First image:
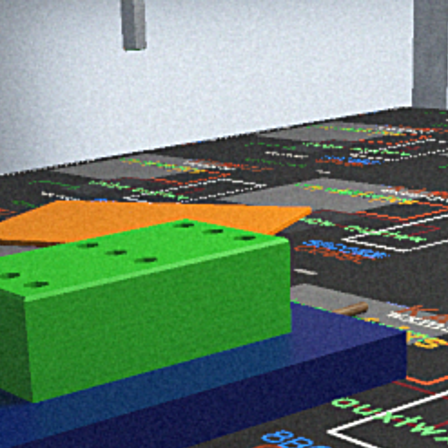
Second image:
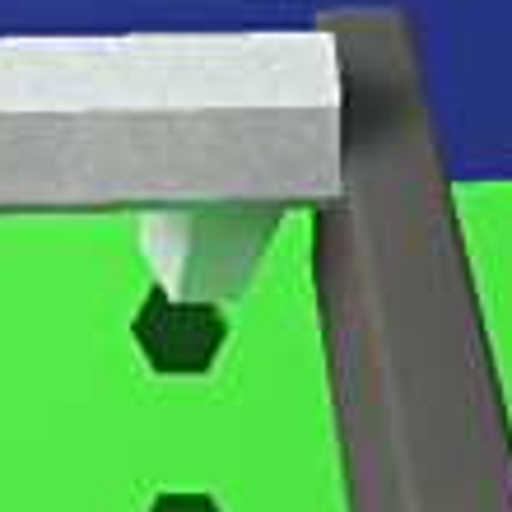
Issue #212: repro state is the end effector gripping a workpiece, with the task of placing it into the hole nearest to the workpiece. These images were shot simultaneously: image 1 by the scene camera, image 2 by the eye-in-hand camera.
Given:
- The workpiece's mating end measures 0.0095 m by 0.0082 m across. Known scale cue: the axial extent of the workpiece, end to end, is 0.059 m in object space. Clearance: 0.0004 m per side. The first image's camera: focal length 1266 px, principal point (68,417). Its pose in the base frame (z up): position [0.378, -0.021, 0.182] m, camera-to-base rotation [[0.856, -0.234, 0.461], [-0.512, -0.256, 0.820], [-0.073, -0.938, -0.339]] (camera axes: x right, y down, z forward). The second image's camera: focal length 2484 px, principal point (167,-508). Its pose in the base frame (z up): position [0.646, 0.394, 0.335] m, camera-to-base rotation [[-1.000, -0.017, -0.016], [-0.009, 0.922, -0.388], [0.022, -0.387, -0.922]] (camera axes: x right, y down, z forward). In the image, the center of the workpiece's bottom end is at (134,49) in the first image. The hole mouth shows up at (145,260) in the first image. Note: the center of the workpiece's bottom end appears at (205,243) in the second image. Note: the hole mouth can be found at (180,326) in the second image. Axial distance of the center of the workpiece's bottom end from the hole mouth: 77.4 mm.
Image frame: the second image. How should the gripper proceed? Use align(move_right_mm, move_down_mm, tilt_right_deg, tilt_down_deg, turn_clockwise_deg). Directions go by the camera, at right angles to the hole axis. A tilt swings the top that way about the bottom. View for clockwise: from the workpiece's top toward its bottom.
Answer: align(0.3, 0.0, 0, 0, 0)
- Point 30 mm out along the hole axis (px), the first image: (141,181)
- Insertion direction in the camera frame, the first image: [0.07, 0.94, 0.34]
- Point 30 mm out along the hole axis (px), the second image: (189,300)
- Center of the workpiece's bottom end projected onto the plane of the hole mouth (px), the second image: (177,327)
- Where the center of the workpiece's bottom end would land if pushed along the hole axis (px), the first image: (146,260)
